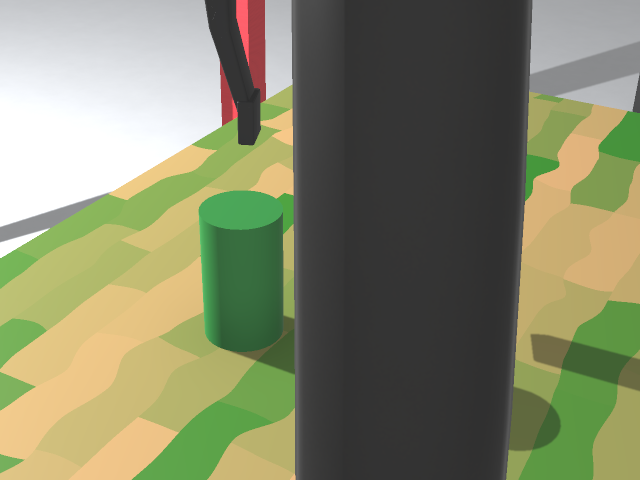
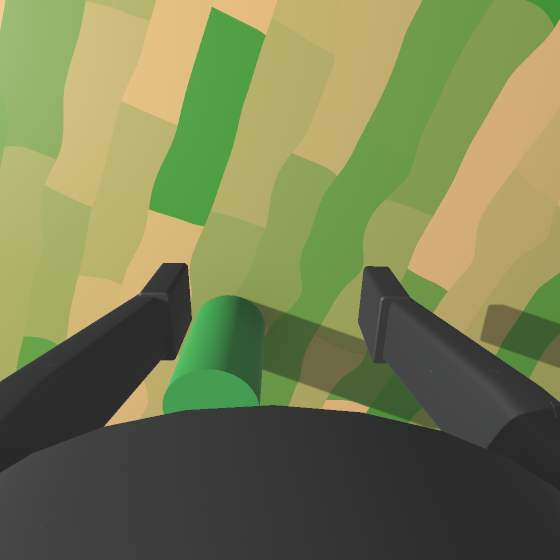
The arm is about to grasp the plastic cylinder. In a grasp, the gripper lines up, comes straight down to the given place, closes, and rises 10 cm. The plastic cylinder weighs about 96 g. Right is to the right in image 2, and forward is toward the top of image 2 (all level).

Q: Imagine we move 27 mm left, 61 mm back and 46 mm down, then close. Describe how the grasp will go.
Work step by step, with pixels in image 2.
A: Open fingertips: (166, 362) and (282, 363)
Their height above the table: 40 mm
Way in: clear.
The fingers overlap it by 34 mm from their tips.
Width at the pads: 42 mm
Once gripped, the pads press on it head-on.
Weight: about 96 g
Center of mass: (222, 361), 2 mm horizontally from the middle of where it's gripped
The pads can hold that.
Answer: It's held firmly, and lifts cleanly.

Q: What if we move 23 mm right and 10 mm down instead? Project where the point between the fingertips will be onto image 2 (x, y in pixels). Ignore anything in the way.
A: (338, 283)

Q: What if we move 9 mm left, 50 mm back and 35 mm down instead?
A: (257, 357)

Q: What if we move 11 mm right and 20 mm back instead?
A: (304, 342)

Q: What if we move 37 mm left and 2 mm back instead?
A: (171, 299)

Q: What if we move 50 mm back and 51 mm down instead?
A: (276, 341)

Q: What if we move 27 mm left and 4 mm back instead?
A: (200, 303)
